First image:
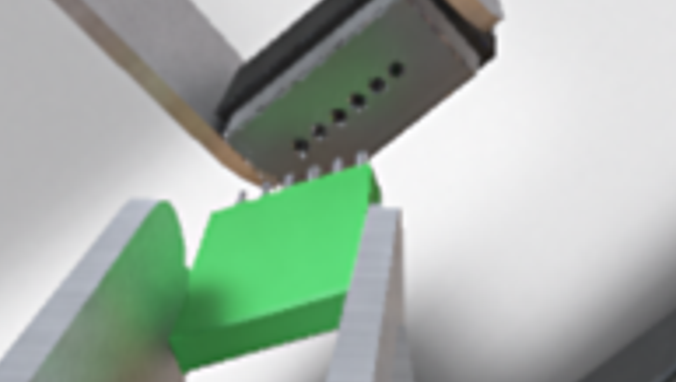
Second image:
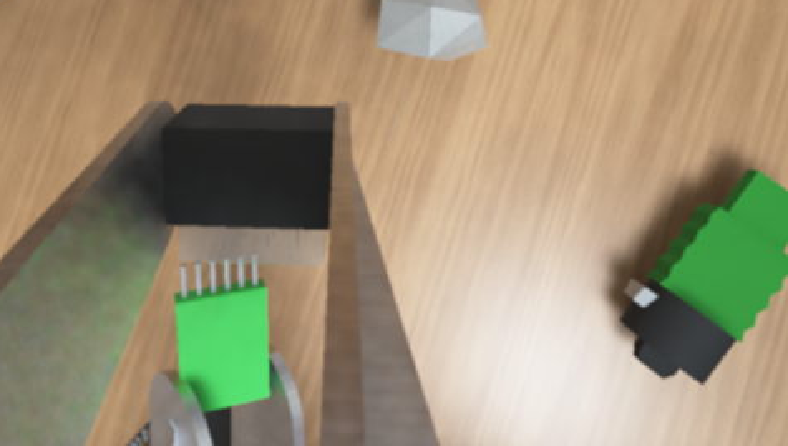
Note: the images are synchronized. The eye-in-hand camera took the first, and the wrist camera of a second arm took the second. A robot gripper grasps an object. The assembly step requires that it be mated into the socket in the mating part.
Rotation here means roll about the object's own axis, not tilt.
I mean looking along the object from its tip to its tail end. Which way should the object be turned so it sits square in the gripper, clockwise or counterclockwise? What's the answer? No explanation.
Counterclockwise
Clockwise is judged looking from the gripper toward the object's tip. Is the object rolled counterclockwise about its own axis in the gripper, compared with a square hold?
Yes
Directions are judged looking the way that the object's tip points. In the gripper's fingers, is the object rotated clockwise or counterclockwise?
Counterclockwise
